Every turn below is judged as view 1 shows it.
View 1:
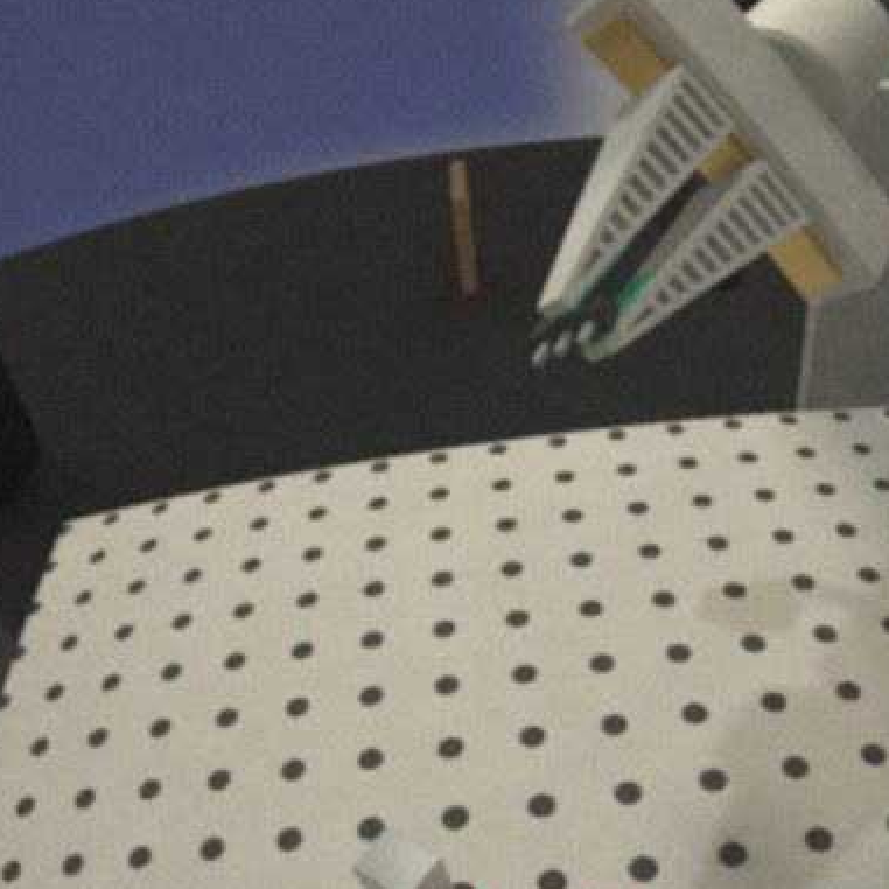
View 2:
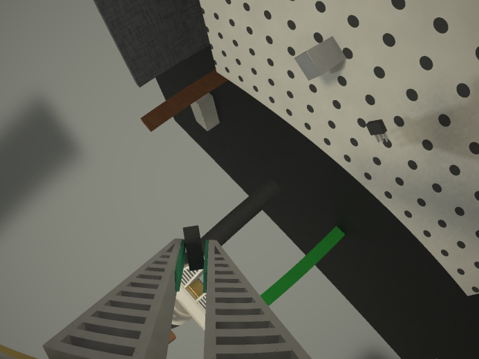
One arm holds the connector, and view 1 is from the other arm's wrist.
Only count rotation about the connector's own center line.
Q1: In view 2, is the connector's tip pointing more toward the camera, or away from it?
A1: away
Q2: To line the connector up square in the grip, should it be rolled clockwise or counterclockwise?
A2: counterclockwise
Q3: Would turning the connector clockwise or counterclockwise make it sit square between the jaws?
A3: counterclockwise
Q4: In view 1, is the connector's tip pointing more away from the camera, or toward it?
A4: toward
